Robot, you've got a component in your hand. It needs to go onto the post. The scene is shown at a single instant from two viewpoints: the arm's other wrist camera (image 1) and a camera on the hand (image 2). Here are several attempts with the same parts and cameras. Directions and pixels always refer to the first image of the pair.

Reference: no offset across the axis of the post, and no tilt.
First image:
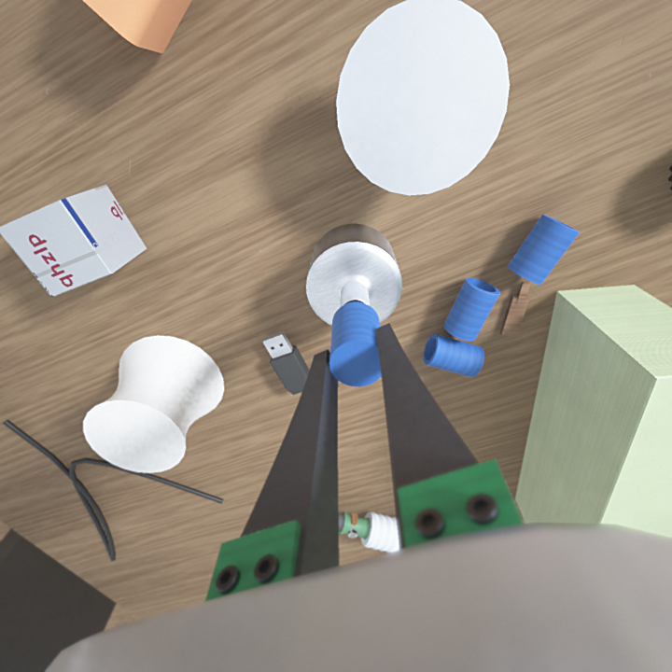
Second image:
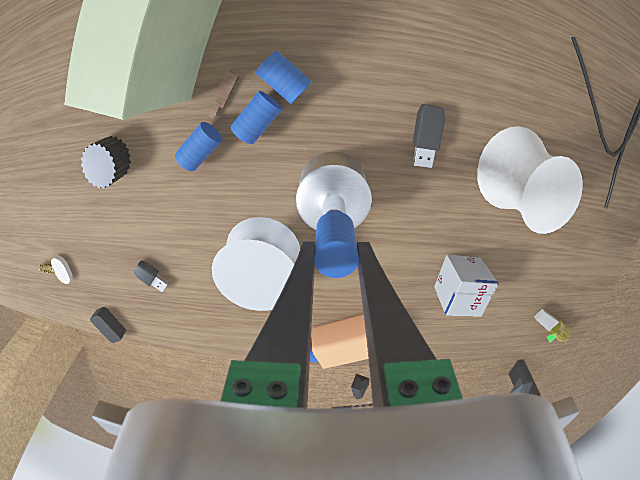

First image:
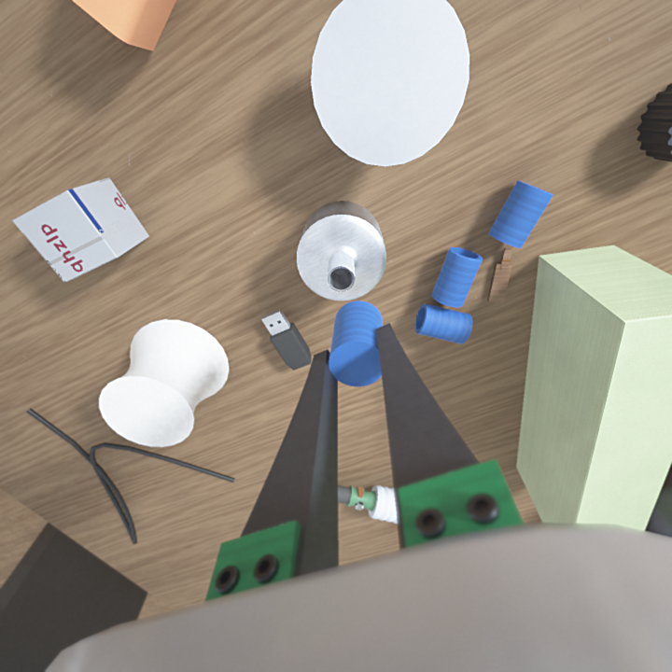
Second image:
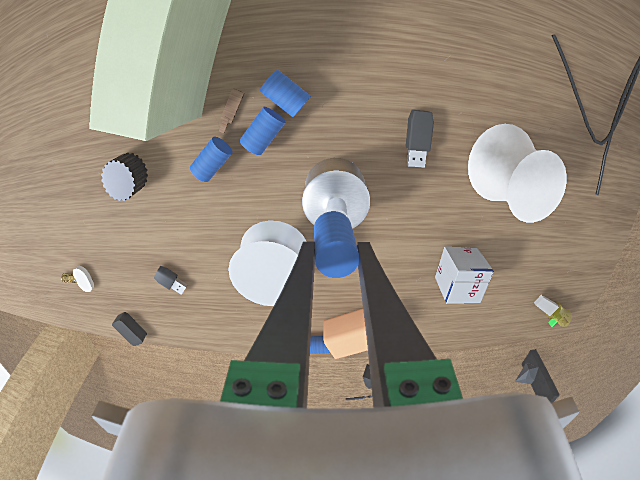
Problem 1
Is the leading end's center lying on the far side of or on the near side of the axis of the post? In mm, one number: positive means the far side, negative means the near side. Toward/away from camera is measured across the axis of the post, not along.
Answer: 6.5

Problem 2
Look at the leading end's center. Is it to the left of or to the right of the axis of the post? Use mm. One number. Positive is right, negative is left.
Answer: 6.5

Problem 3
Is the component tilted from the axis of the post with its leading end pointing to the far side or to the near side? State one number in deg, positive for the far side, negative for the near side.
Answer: -1
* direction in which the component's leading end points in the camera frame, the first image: [0.07, -0.53, 0.84]
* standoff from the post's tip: 25.5 mm

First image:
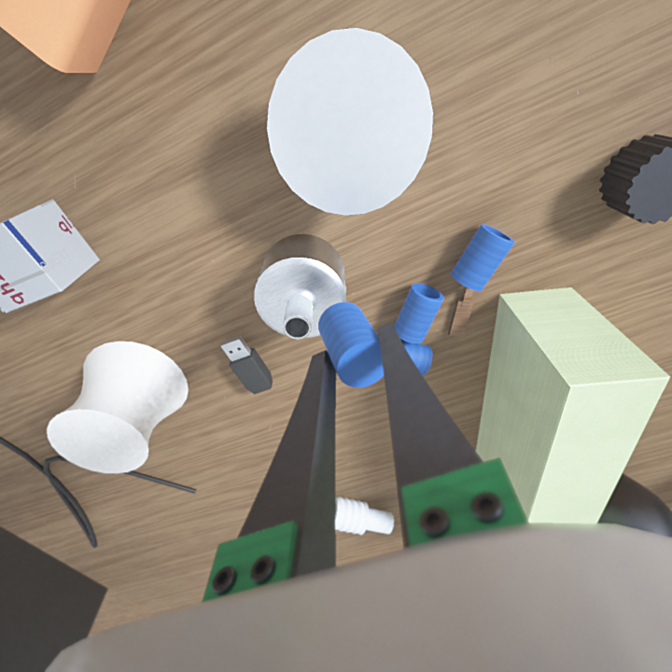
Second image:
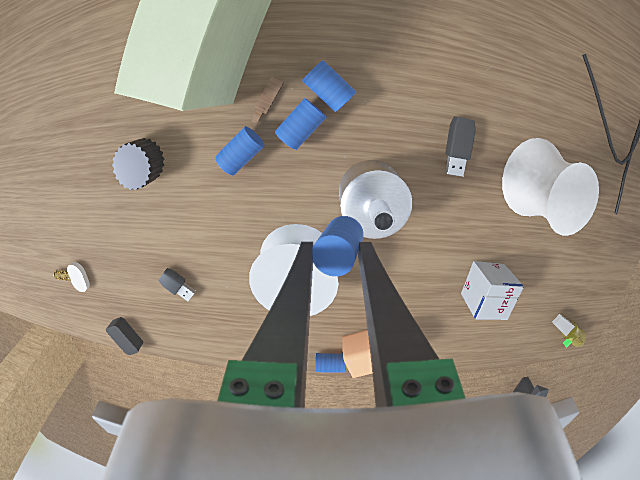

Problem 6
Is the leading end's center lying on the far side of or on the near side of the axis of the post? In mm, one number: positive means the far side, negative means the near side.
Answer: -11.3

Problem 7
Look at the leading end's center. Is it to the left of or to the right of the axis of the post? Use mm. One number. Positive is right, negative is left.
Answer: 16.9

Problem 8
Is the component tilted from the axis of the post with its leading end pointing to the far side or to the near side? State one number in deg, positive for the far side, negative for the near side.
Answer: 3
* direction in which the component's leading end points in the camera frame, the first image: [-0.26, -0.52, 0.81]
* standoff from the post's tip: 12.4 mm

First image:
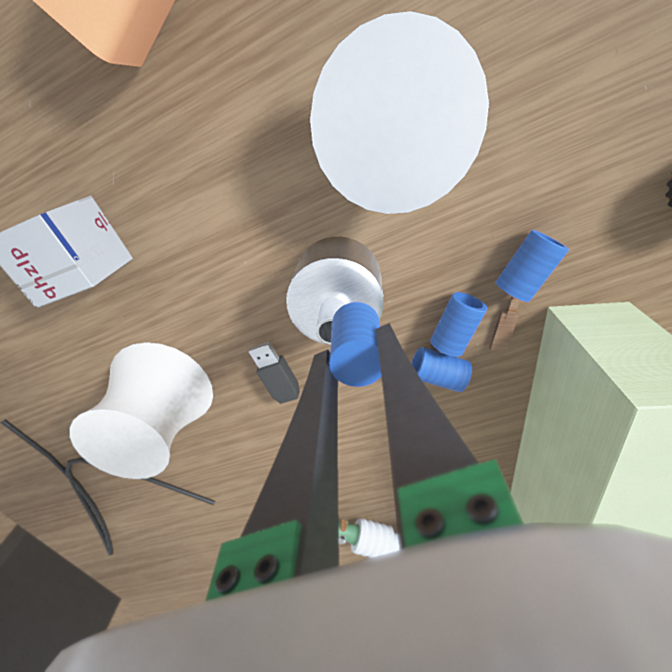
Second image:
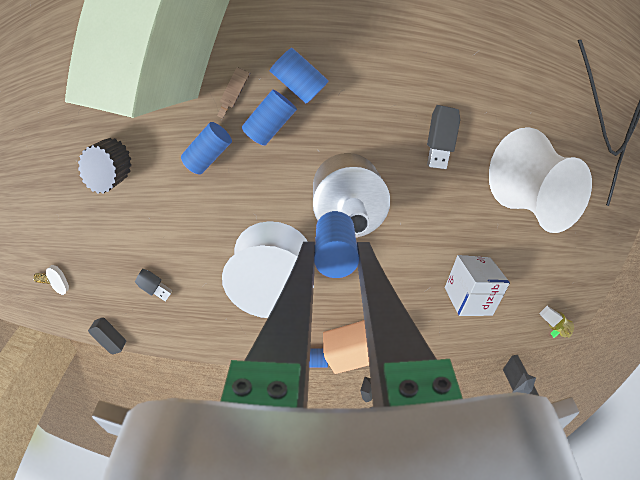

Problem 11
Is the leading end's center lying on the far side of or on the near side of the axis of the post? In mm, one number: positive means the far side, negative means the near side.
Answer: -6.1

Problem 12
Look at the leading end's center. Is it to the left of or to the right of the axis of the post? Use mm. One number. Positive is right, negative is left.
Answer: 8.9

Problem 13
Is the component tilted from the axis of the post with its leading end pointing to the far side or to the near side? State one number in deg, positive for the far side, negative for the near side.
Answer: 1
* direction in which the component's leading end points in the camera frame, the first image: [0.02, -0.51, 0.86]
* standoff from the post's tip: 2.2 mm

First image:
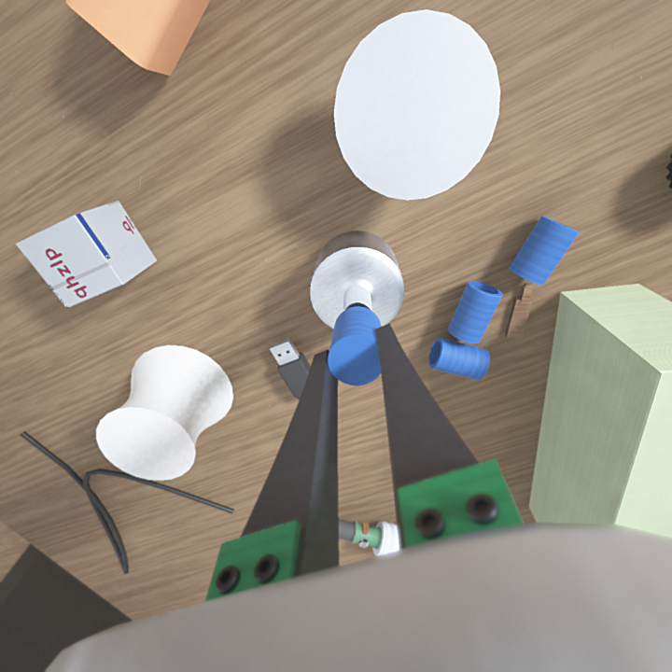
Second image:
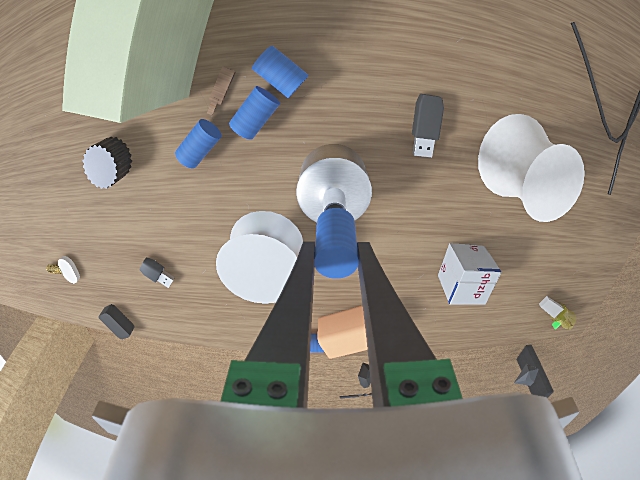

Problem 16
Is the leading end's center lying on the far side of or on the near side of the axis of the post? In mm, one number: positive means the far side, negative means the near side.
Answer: 0.3

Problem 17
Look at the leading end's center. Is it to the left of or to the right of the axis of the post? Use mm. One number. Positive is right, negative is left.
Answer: -0.1

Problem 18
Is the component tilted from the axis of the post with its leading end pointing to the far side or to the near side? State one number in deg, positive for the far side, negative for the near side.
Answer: 5
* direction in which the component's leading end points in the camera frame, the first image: [0.07, -0.39, 0.92]
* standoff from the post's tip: 10.8 mm
